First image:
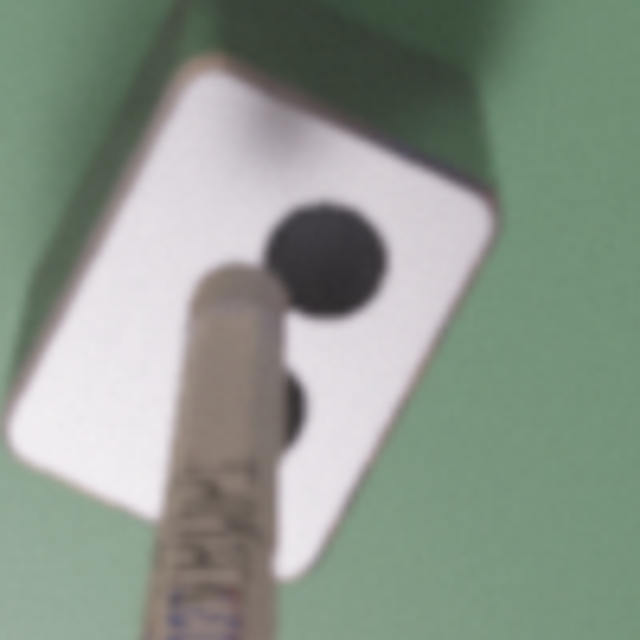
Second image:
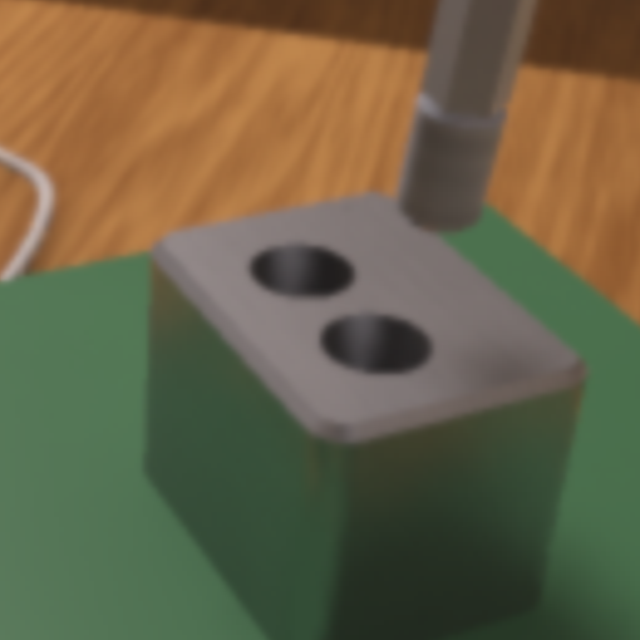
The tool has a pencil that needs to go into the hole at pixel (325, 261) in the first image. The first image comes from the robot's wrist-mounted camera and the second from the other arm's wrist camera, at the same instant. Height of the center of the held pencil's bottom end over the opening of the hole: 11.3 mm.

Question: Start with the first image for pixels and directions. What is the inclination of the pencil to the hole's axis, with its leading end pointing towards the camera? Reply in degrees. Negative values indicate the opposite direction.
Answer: -5

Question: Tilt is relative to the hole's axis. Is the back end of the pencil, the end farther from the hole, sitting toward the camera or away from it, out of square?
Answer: Toward the camera

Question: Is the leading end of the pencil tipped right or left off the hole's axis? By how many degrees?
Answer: right, 1°

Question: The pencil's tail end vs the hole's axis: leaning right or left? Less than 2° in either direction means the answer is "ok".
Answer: ok
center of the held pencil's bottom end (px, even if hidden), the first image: (237, 306)
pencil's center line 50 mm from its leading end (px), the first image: (216, 547)
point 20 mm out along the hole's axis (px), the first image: (328, 360)
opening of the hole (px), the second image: (376, 343)
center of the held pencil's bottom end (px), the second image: (435, 216)
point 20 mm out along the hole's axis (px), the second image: (399, 157)
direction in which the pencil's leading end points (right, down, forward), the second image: [-0.11, 0.78, 0.62]
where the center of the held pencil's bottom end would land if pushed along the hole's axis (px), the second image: (421, 316)
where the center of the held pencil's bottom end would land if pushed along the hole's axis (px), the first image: (240, 252)
